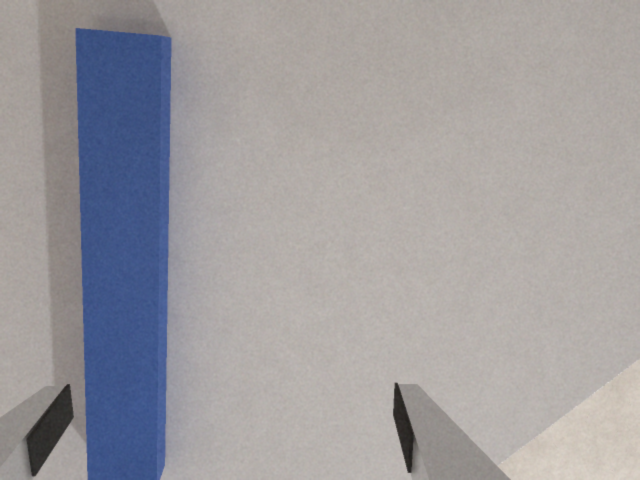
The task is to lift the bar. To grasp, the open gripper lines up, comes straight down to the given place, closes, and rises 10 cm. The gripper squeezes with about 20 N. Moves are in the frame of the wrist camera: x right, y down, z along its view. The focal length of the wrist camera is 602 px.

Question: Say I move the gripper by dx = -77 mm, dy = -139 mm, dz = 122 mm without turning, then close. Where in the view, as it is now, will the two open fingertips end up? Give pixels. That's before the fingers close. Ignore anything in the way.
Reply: (11, 17) and (189, 19)

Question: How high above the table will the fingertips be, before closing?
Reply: 14 mm

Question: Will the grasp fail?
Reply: Yes.

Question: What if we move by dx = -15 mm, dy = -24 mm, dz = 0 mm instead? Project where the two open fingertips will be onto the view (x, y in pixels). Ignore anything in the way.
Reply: (12, 303) and (334, 303)

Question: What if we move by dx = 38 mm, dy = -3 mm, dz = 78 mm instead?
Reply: (260, 337) and (469, 337)

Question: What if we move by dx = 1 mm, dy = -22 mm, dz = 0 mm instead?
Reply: (75, 312) and (396, 311)

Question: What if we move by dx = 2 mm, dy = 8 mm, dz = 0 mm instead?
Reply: (82, 432) and (403, 429)

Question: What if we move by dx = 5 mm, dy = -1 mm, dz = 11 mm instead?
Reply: (109, 385) and (407, 384)

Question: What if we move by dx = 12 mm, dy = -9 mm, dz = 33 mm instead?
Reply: (159, 340) and (421, 339)

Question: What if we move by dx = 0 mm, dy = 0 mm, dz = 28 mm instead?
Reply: (112, 374) and (381, 373)
